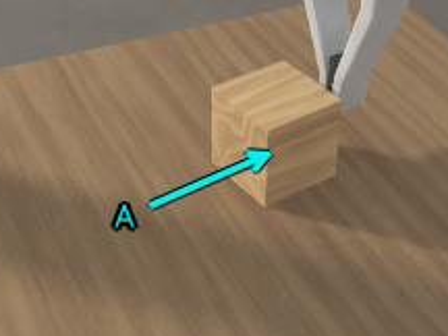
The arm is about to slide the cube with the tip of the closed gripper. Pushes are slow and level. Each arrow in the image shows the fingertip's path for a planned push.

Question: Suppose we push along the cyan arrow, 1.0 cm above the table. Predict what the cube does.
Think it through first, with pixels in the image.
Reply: The push goes from [152, 205] to [267, 154].
In the image, it goes mostly right.
The center of mass is at [274, 132]. Projected to the push's height, it's at [273, 152].
The push's line passes through the center of mass.
Pushing right, through the center of mass, slides it with almost no turn.
Answer: It slides along with almost no turn.
